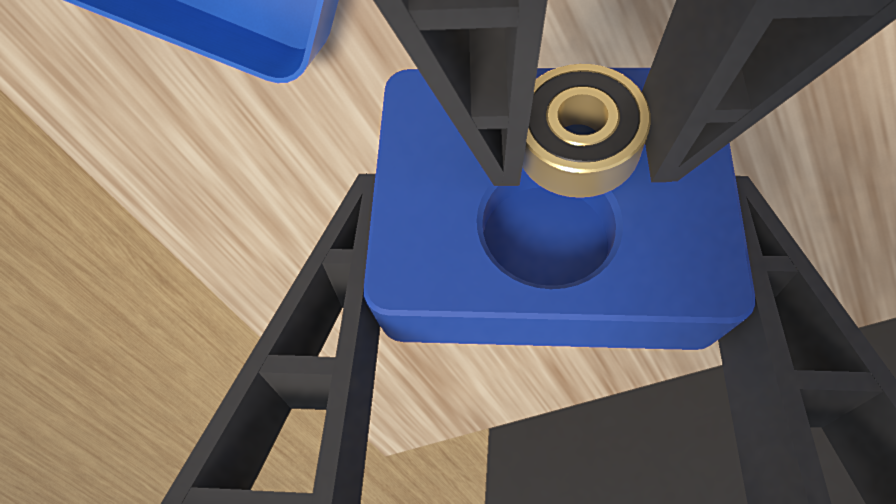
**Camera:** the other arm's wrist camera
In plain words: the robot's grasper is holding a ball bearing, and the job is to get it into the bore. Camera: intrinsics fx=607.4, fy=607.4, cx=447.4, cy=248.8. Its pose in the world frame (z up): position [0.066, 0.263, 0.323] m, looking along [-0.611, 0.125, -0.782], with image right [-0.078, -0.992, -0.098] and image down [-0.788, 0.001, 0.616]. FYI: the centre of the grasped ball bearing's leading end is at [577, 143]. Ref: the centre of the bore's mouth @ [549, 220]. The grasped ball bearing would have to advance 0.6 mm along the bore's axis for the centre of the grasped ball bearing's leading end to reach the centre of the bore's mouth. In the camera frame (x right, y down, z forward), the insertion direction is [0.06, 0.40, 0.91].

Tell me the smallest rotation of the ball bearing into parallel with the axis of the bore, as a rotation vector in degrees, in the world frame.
[1, 0, -2]
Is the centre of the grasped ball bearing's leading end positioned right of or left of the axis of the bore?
Right
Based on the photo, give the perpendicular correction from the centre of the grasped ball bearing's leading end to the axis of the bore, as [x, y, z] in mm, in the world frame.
[-6.3, 4.8, 12.3]
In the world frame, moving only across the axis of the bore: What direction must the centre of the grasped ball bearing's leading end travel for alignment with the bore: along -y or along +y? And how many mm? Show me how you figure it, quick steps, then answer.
Move right ≈ -1.7 mm, along [-0.15, -0.97, 0.16]
Move farther from the camera ≈ -14.5 mm, along [0.45, -0.22, -0.86]
y: -1.7 × -0.97 + -14.5 × -0.22 = 4.8 mm
Answer: +y, 4.8 mm
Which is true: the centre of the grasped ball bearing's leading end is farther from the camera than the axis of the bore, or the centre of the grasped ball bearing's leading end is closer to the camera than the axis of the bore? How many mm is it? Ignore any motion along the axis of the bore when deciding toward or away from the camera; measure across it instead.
Farther, 14.5 mm
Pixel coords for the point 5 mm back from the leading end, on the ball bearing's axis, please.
[580, 125]
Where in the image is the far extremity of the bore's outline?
[561, 165]
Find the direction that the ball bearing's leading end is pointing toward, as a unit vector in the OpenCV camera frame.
[0.10, 0.40, 0.91]
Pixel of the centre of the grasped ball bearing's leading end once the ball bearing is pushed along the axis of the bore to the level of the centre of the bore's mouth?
[577, 145]
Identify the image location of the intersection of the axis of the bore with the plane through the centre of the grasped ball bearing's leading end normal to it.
[549, 219]
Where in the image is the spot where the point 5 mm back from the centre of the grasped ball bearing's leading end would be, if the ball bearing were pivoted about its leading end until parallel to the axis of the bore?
[582, 125]
